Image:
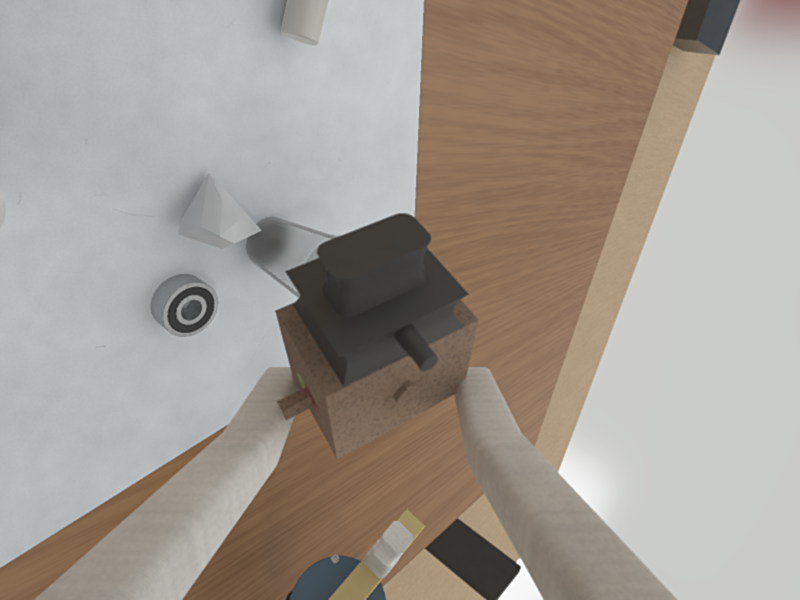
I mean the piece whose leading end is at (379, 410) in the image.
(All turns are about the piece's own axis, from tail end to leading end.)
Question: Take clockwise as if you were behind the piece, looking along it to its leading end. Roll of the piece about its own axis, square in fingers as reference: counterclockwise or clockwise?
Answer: Counterclockwise
